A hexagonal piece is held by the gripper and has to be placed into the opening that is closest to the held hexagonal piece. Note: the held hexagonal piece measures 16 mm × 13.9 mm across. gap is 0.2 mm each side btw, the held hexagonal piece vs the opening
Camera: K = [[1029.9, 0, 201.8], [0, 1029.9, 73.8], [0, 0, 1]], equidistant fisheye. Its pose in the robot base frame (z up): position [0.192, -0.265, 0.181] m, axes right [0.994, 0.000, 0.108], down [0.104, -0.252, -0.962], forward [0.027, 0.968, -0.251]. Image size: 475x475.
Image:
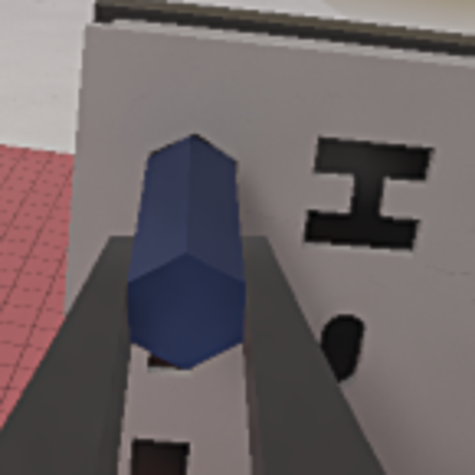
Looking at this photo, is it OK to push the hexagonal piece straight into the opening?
Not yet. Twist the hexagonal piece 6° clockwise, as seen from its back end. Then push it straight in.
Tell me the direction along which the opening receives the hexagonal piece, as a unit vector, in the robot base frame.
[0.00, 1.00, 0.00]
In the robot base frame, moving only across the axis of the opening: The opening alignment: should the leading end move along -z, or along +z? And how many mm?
0.1 mm +z
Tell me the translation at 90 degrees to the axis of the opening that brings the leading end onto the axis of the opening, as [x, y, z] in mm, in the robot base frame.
[0.0, 0.0, 0.1]
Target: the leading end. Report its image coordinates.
[190, 182]
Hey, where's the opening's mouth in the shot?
[190, 181]
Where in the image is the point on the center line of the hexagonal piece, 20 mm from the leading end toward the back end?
[189, 232]
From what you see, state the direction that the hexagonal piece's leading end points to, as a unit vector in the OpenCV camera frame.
[0.00, -0.25, 0.97]
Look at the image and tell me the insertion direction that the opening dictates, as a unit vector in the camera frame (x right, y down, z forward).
[0.00, -0.25, 0.97]
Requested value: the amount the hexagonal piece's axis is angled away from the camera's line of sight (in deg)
21
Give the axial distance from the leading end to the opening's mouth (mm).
0.2
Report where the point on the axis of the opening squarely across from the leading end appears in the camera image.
[190, 181]
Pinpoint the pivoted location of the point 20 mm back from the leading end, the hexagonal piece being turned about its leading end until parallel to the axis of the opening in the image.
[189, 232]
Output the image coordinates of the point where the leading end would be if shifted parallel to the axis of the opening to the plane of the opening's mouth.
[190, 182]
